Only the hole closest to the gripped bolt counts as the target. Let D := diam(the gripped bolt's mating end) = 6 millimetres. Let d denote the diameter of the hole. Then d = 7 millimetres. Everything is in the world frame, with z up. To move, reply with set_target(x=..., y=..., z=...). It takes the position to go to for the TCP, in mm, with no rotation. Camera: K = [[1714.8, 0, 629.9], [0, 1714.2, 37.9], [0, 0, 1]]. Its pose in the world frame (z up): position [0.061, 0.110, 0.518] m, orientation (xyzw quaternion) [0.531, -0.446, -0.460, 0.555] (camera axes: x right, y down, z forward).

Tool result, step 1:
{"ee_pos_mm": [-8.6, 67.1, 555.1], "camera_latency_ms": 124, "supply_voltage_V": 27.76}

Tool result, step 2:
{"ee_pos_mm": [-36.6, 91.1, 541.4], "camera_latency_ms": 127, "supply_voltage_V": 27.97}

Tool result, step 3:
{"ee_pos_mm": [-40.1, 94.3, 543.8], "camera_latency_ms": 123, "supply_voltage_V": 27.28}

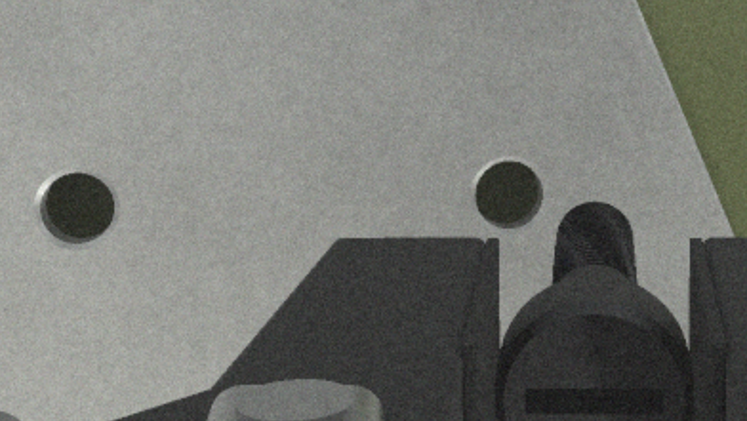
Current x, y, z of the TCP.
[-40.1, 94.3, 543.8]

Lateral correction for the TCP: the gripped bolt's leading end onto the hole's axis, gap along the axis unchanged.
set_target(x=-40.1, y=96.0, z=546.1)
